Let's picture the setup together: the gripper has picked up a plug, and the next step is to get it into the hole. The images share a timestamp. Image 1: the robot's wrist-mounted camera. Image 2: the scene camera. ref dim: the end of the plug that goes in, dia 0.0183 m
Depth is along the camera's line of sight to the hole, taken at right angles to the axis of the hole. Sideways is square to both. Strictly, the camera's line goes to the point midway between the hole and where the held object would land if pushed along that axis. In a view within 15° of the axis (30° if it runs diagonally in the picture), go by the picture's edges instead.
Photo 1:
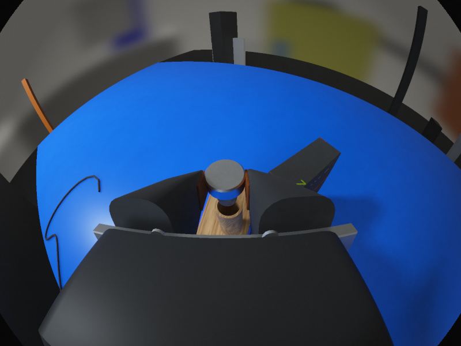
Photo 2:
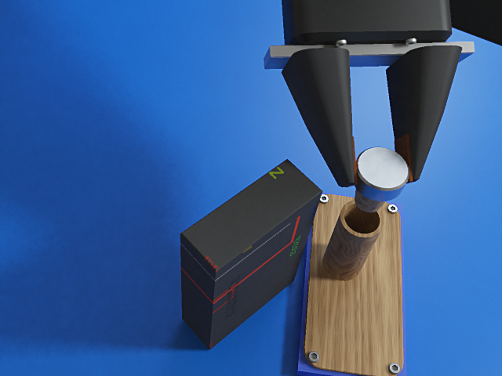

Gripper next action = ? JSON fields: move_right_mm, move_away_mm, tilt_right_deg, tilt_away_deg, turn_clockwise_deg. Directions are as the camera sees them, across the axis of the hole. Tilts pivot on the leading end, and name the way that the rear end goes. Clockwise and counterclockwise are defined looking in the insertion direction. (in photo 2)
{"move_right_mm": 0.7, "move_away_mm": -1.2, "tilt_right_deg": 0, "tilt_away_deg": 0, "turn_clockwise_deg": 0}
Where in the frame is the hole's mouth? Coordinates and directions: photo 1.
[228, 205]
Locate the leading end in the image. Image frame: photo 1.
[227, 197]
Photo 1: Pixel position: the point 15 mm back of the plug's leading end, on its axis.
[226, 186]
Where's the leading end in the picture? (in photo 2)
[368, 200]
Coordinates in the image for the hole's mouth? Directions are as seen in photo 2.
[362, 218]
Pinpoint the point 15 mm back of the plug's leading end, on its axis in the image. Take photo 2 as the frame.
[375, 184]
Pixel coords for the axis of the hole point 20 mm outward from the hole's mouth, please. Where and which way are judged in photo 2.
[371, 197]
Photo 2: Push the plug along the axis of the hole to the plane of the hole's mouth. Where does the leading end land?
[361, 215]
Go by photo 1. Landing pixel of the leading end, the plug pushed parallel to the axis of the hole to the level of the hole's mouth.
[228, 206]
